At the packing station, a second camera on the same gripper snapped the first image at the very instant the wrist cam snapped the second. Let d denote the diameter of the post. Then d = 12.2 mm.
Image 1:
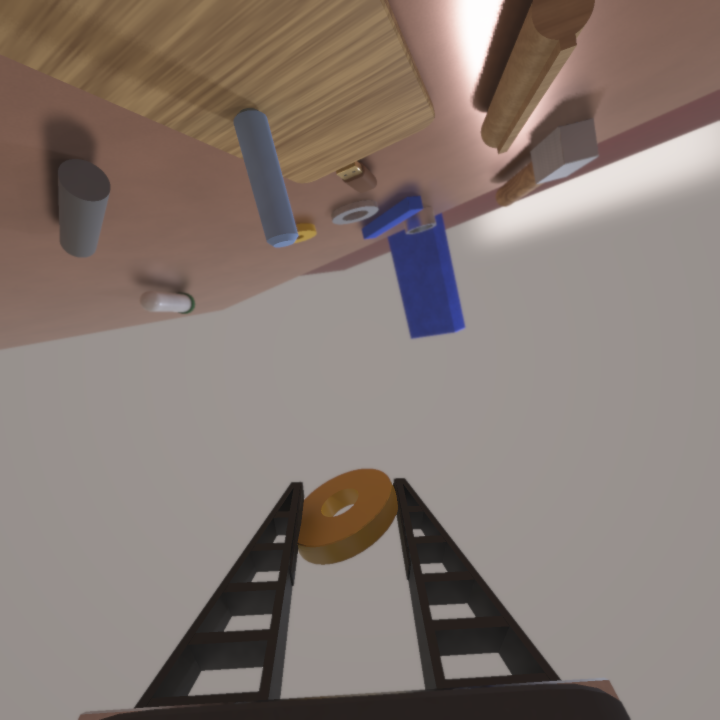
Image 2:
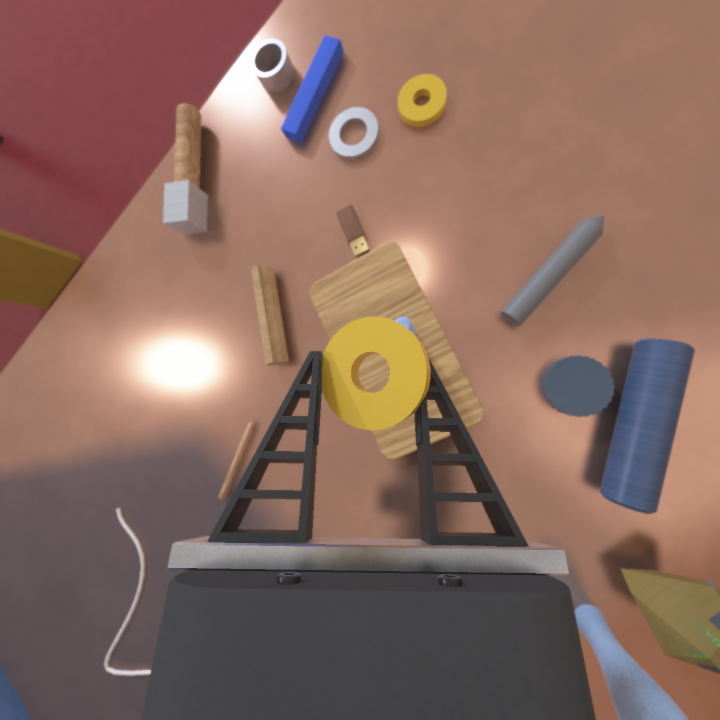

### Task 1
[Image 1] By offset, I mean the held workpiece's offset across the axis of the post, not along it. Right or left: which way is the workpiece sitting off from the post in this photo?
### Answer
left
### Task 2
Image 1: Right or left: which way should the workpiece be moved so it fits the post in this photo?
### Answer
right
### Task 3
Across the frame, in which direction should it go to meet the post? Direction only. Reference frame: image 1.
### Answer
right
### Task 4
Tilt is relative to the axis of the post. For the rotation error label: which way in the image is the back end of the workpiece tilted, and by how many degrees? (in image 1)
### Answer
Right, 9°
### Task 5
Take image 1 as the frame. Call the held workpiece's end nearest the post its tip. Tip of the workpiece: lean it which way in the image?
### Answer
Right
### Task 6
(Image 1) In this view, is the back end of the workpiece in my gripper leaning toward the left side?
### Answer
No
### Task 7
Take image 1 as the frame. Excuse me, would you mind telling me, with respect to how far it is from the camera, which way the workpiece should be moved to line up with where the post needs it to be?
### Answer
Farther from the camera
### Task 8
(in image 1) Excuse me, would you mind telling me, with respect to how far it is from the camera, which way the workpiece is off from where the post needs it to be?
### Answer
Too near the camera
